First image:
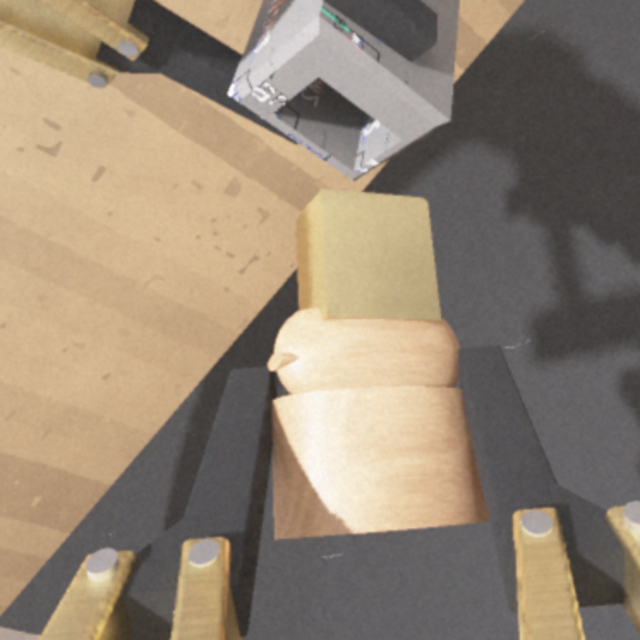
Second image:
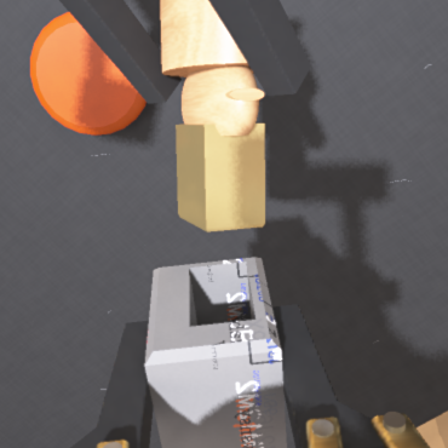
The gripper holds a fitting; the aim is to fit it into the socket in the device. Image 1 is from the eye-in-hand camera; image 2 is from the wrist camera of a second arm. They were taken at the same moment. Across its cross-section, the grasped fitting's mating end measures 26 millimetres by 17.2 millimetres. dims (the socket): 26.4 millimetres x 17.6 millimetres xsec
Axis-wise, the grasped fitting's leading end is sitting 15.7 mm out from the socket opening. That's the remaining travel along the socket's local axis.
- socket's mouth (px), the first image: [337, 126]
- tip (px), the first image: [360, 206]
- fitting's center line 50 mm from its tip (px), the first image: [377, 433]
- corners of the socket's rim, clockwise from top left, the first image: [271, 113], [318, 76], [402, 140], [353, 171]
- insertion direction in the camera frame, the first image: [0.13, -0.73, 0.67]
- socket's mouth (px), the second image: [220, 291]
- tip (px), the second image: [219, 221]
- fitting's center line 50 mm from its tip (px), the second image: [216, 46]
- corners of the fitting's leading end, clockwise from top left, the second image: [180, 217], [229, 213], [262, 226], [207, 231]
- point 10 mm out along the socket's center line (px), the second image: [216, 262]
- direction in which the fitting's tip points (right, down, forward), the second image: [0.02, 0.99, 0.11]
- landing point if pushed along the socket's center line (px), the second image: [224, 266]
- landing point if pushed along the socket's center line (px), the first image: [369, 157]
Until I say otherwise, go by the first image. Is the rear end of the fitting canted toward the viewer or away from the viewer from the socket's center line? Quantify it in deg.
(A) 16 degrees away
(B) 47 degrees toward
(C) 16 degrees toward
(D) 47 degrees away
A
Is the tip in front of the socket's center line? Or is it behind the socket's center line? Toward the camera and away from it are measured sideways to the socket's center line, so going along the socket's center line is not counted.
behind
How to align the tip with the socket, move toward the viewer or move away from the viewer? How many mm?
toward, 8.4 mm
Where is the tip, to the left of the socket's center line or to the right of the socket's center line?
right
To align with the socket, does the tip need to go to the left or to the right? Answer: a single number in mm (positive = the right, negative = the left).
-8.9
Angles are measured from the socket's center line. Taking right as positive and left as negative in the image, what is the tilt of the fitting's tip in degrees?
-14°
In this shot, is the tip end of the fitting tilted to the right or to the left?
It's tilted to the left.
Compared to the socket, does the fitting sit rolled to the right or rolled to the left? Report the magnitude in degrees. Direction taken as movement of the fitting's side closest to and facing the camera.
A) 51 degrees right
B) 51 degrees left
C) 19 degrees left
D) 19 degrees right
C
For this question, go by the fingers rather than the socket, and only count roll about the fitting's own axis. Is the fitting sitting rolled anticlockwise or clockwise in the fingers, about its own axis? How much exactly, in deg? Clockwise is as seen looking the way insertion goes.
clockwise, 26 degrees
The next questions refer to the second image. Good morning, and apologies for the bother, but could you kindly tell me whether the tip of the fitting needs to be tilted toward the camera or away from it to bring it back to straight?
Away
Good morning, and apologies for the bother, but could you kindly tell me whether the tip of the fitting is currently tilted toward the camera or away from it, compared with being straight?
Toward
